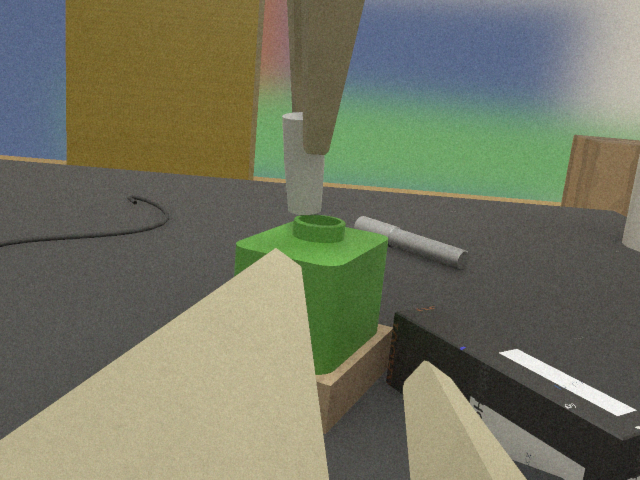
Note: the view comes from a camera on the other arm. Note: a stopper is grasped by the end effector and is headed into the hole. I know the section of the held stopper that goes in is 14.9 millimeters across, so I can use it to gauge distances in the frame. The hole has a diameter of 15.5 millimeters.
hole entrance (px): (319,220)
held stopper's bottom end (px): (304,209)
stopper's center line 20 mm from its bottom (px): (304,158)
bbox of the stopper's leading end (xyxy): [288, 204, 321, 215]
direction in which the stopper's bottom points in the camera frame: [0.00, 0.93, 0.36]
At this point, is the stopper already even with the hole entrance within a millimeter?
yes
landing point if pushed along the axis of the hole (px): (304,212)
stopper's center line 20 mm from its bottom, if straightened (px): (309,157)
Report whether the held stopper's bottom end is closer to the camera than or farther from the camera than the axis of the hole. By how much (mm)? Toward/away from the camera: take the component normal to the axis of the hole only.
farther, 10.9 mm
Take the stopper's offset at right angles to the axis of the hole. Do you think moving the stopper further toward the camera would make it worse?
No
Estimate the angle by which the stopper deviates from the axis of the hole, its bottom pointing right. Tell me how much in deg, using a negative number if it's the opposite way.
5
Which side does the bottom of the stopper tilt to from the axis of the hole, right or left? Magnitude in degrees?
right, 5 deg
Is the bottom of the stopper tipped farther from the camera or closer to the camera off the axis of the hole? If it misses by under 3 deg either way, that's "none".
farther
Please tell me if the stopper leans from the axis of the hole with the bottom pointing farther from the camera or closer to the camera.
farther
